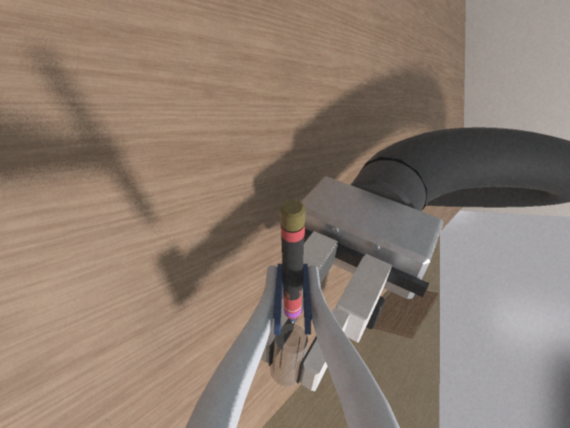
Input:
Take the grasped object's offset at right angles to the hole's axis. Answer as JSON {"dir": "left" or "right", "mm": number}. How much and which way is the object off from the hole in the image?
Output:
{"dir": "left", "mm": 0.9}
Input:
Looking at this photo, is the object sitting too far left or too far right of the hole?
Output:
It's sitting too far left.
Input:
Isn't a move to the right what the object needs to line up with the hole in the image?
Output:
Yes
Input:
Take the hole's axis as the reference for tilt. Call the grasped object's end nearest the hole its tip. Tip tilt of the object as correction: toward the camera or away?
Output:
As correction, the tip should be tilted 9° toward the camera.
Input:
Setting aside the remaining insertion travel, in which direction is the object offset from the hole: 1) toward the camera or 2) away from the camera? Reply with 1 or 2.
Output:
2
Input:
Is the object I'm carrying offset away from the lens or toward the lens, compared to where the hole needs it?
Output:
It's offset away from the lens.
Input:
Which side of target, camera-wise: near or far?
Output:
Far.
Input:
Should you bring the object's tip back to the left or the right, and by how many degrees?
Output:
The left, 4°
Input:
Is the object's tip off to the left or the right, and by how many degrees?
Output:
The right, 4°
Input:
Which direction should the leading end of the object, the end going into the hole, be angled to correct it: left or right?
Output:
left
